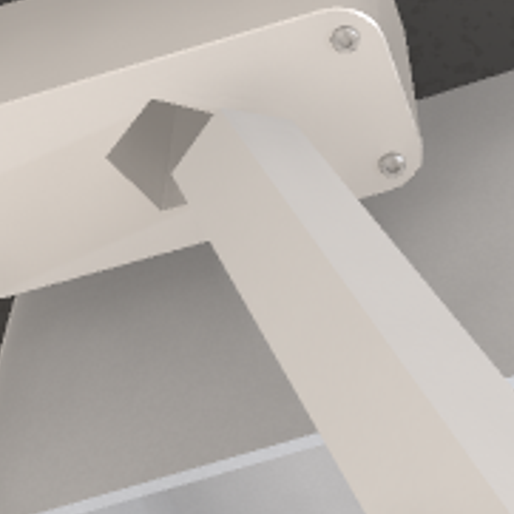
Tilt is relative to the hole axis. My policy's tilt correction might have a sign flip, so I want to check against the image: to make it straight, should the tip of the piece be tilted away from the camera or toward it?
The tip should be tilted toward the camera.

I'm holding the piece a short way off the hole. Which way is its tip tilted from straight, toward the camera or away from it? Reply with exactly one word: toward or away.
away

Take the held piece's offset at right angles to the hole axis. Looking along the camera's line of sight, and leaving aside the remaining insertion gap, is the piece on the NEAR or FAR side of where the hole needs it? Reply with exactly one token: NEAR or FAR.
NEAR

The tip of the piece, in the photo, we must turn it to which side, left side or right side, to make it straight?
right

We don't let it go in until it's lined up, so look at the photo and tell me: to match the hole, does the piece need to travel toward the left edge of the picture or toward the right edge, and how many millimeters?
Toward the left edge, 8.6 mm

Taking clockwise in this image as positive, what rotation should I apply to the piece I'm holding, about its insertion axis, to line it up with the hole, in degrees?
-4°
